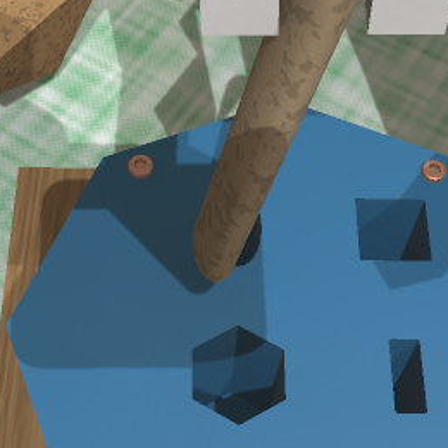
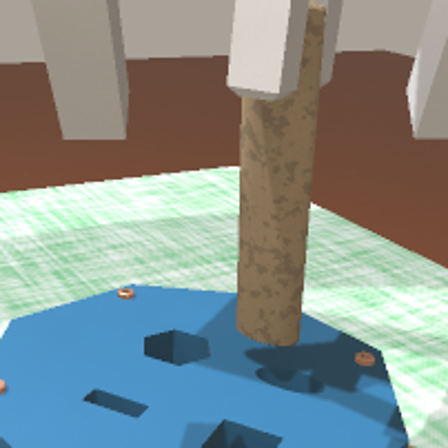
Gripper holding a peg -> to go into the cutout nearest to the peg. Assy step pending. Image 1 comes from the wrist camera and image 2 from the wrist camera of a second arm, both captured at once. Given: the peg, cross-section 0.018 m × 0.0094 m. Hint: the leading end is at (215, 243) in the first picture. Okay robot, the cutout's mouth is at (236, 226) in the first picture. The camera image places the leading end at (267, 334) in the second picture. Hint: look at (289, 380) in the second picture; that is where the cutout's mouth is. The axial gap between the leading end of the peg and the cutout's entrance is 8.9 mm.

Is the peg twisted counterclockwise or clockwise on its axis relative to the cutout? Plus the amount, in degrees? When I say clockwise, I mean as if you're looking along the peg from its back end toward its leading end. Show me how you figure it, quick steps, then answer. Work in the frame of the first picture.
Across its leading end, its midline runs from (195, 241) to (234, 246)
Matched to the cutout, that would run from (195, 241) to (234, 245)
So it's rolled about 1° clockwise
Final answer: 1° clockwise
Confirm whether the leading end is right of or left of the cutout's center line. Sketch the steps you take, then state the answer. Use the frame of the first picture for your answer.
Leading end at (215, 243), cutout at (236, 226)
Gap along the axis ≈ 8.9 mm
Pushed straight in, it lands at (214, 264)
Its miss has a component of 20.0 px left
Scale that way ≈ 4.72 px/mm
Offset = 20.0 / 4.72 = 4.2 mm
Final answer: left
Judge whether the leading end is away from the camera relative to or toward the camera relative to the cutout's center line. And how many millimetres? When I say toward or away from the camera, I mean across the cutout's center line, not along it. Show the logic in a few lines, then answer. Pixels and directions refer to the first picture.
The first picture: leading end at (215, 243), cutout at (236, 226)
The second picture: leading end at (267, 334), cutout at (289, 380)
Let g be the gap along the axis, d the offset away from the first picture's camera, and s the offset to the right in the first picture
s ≈ -4.2 mm
In the first picture it looks -3.8 mm out along the axis: 0.51 g + 0.86 d + 0.02 s = -3.8
In the second picture it looks 11.3 mm out along the axis: 0.86 g - 0.17 d - 0.48 s = 11.3
Solving: g = 8.9 mm, d = -9.6 mm
Final answer: 9.6 mm toward
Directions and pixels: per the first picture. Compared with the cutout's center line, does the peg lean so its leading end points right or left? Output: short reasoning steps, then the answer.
Leading end at (215, 243)
50 mm back along its center line: (277, 93)
If it were straight, that would be at (223, 88)
The difference has a component of 53.4 px right
At about 6.31 px/mm, that's 53.4 / 6.31 = 8.5 mm
Its back end leans asin(8.5 / 50) = 10° that way, so its leading end points left
Final answer: left
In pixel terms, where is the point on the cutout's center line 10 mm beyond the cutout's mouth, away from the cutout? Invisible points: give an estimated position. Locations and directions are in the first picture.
(239, 202)
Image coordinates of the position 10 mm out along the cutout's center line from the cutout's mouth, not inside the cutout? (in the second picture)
(294, 347)
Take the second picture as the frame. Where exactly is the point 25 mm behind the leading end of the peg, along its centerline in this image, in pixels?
(271, 254)
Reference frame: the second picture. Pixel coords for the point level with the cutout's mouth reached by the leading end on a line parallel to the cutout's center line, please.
(263, 362)
